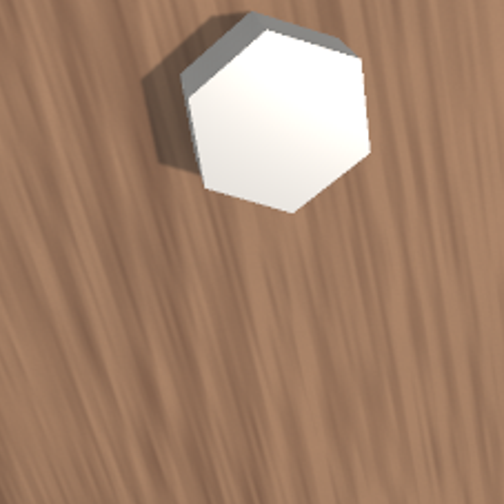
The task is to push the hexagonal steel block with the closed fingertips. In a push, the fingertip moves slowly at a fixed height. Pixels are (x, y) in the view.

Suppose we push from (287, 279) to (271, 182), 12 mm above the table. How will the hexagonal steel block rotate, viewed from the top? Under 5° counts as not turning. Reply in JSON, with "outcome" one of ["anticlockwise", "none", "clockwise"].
{"outcome": "none"}
